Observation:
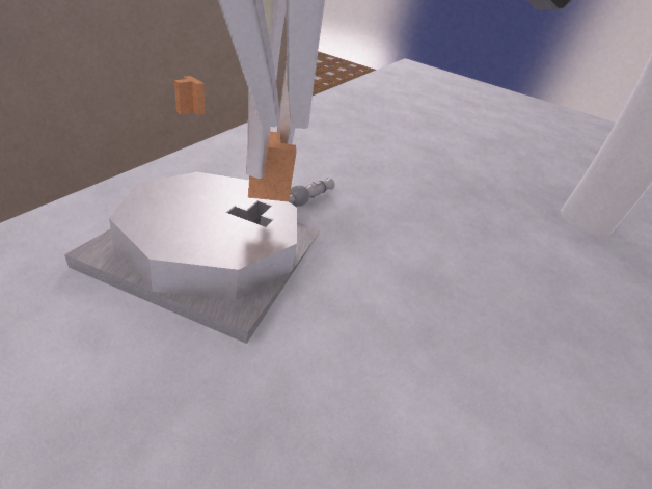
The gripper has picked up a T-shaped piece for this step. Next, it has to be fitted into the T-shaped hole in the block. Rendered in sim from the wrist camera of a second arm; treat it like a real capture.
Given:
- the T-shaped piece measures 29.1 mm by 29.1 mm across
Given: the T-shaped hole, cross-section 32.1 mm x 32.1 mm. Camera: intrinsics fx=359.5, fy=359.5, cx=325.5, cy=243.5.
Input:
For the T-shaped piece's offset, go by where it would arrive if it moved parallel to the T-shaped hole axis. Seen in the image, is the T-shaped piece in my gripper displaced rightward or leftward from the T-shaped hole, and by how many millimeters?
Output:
Rightward, 7 mm

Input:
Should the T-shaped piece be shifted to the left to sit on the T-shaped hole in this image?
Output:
Yes

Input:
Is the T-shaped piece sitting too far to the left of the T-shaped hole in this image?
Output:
No

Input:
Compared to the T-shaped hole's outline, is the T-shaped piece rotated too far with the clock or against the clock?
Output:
against

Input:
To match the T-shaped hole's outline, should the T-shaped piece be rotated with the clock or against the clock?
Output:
with

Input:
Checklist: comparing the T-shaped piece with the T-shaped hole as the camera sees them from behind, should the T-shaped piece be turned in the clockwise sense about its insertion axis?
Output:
Yes

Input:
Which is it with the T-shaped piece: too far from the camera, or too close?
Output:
Too close to the camera, 3 mm.

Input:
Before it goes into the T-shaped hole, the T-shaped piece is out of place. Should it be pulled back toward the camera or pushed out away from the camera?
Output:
Pushed out

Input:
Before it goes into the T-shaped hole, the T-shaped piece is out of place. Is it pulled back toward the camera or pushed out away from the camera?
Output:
Pulled back
